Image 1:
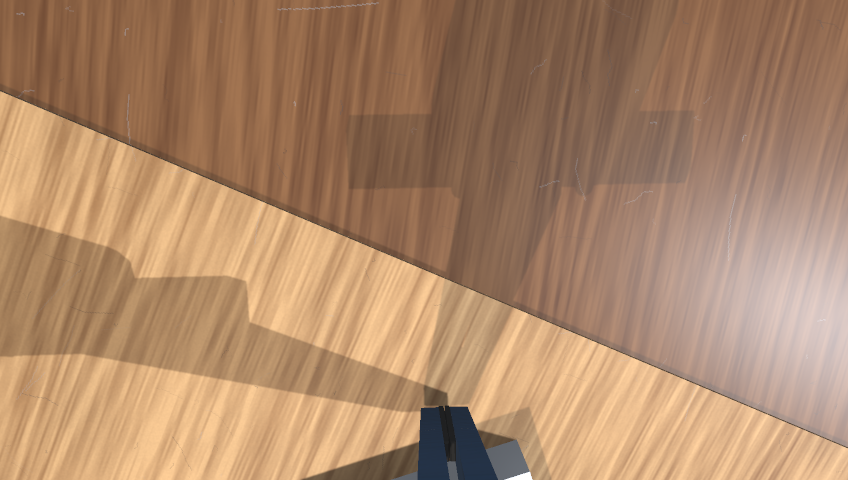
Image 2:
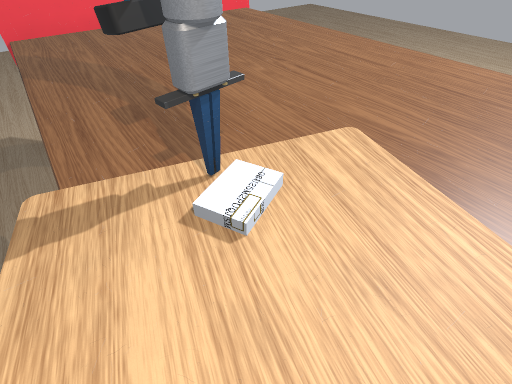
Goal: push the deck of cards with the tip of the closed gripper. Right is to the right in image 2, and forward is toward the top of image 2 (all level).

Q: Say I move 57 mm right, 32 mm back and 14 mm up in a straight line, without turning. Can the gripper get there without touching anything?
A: No.
